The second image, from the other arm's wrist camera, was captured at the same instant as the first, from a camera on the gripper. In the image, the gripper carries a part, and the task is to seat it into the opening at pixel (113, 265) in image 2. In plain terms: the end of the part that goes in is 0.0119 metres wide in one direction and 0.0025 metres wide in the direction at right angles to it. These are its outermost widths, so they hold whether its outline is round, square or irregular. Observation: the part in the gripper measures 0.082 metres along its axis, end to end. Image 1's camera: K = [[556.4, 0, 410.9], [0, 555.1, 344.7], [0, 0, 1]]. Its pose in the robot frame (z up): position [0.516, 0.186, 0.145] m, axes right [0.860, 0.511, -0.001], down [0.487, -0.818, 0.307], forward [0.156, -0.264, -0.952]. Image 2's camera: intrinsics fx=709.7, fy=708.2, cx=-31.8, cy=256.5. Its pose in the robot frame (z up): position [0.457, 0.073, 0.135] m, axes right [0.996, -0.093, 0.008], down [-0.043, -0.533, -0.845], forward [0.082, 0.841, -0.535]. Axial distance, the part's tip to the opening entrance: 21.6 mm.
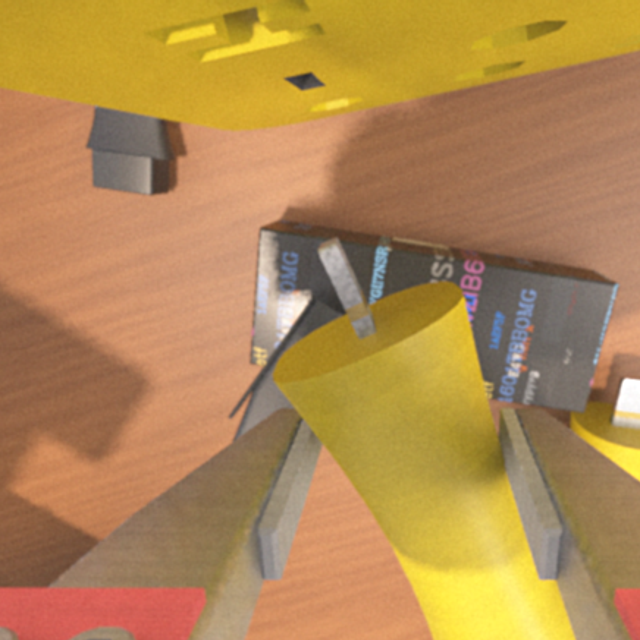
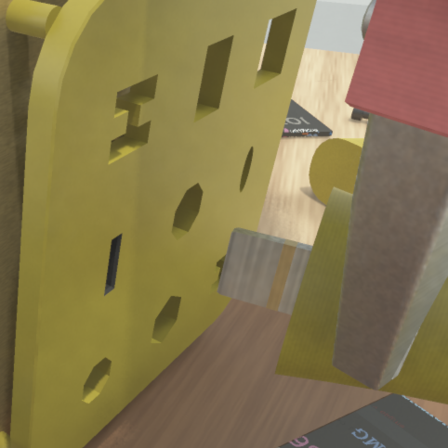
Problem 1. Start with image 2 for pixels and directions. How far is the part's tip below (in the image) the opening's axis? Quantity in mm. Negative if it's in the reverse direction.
-8.7
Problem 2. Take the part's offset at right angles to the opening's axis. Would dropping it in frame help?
Yes
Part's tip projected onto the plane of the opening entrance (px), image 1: (286, 70)
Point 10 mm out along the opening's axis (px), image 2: (157, 284)
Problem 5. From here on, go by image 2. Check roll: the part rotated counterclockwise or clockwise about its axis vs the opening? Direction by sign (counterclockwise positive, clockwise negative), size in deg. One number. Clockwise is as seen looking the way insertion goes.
-7
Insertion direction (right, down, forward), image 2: [-0.73, -0.37, 0.57]
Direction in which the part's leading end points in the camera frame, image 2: [-0.86, -0.27, 0.44]
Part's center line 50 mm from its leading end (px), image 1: (462, 533)
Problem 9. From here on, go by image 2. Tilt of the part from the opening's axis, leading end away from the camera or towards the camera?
Towards
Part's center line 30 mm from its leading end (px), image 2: (424, 313)
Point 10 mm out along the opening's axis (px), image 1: (323, 155)
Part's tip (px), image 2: (225, 260)
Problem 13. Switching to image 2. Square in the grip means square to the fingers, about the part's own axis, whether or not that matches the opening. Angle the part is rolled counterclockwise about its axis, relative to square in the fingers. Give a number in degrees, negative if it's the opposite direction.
-7
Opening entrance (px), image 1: (306, 82)
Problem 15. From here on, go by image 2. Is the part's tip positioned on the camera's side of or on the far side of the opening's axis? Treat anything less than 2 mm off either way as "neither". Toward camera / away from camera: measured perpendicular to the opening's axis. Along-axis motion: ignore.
Camera's side
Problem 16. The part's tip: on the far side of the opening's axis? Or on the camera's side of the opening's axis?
Camera's side
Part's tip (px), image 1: (327, 243)
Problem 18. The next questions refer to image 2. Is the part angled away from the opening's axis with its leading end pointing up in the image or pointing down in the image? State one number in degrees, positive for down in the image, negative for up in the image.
+7
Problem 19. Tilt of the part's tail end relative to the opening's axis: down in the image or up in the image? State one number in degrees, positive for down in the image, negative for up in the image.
-7
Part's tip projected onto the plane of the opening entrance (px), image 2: (118, 218)
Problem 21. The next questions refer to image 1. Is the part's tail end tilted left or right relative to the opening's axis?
Right
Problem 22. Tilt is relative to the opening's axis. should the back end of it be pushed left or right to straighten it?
left
